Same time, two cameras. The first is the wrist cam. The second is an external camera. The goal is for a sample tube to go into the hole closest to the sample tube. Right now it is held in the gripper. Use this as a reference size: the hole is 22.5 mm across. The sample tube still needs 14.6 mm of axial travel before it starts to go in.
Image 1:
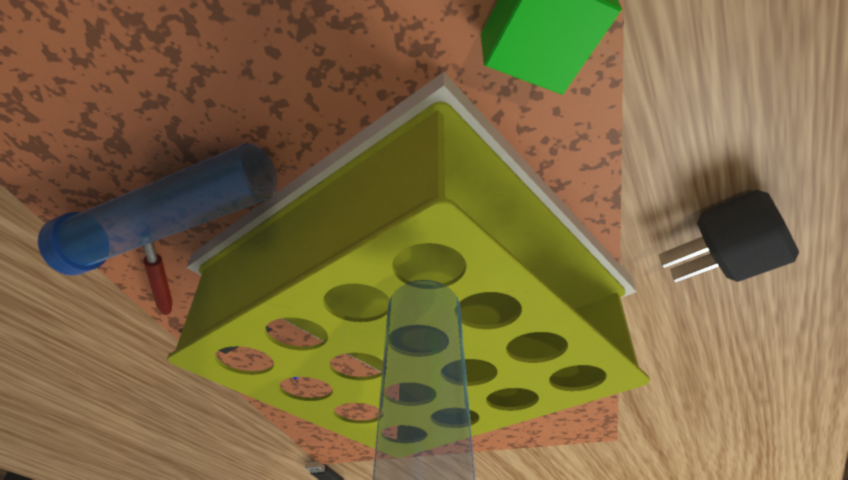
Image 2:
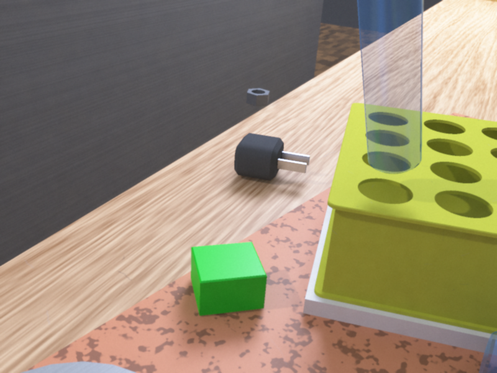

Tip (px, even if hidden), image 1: (423, 307)
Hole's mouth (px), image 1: (429, 267)
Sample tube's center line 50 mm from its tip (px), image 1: (423, 457)
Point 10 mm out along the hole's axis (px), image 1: (428, 294)
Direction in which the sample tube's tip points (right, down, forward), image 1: [0.00, -0.52, 0.85]
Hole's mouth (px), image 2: (385, 190)
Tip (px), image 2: (394, 159)
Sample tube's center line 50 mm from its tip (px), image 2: (391, 40)
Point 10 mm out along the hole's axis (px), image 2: (389, 168)
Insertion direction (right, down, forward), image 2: [-0.06, 0.88, 0.46]
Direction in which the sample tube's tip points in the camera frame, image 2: [0.19, 0.78, 0.59]
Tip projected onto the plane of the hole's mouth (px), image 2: (387, 191)
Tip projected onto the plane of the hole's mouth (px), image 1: (424, 267)
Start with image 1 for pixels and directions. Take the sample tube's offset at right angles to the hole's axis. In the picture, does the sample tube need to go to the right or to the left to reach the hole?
It needs to go to the right.
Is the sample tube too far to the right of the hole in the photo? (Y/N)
N
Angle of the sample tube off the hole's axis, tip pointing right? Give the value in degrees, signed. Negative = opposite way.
-1
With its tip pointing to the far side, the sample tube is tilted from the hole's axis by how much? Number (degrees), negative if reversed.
18
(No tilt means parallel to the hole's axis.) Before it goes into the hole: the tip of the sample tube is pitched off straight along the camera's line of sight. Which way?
Away from the lens
